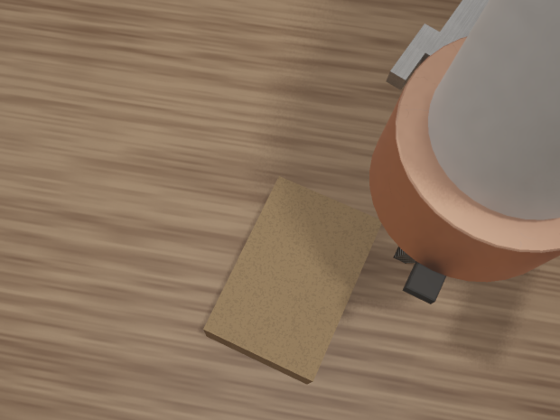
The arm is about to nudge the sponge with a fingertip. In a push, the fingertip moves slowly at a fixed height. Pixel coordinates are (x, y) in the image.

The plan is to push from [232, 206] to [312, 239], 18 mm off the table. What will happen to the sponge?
It slides, and turns clockwise by about 25° (seen from above).
